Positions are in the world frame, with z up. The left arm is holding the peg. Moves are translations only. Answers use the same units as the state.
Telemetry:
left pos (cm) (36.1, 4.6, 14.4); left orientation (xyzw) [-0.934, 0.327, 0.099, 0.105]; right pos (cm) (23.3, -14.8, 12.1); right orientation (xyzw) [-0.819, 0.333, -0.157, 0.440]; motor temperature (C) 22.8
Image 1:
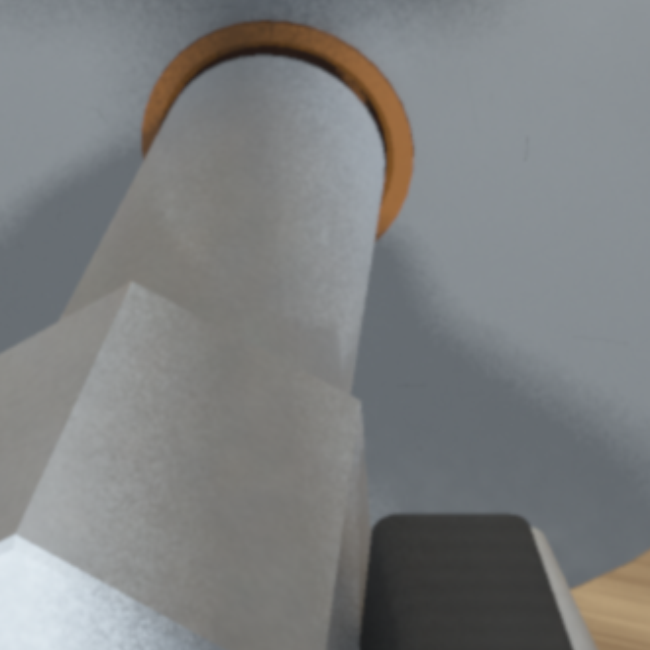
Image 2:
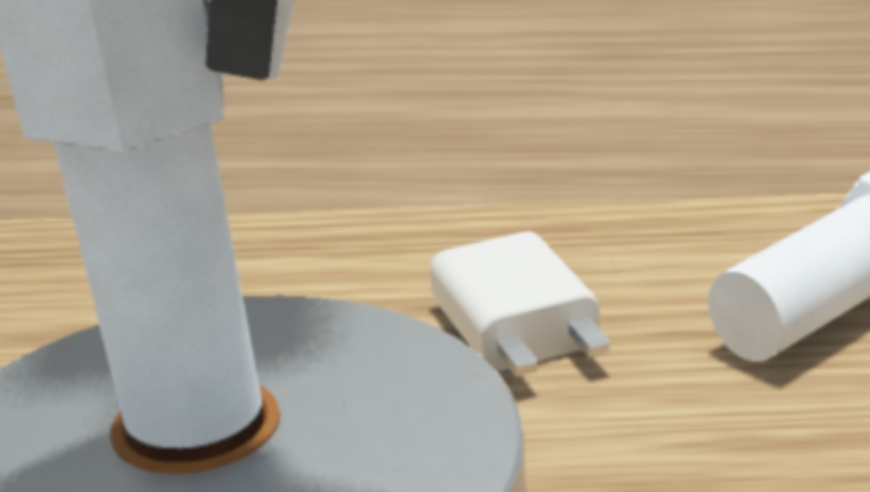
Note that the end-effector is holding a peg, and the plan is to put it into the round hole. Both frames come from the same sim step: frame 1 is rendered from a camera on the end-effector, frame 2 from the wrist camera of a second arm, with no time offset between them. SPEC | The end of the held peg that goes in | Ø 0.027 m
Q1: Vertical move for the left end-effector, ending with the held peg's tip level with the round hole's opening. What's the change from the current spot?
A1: (0.0, 0.0, -0.3)
